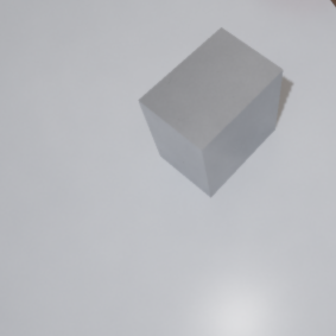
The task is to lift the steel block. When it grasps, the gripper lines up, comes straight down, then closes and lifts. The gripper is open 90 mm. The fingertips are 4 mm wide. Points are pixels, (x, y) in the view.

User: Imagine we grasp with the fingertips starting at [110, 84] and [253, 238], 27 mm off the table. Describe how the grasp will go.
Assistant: It slips out as the fingers close.
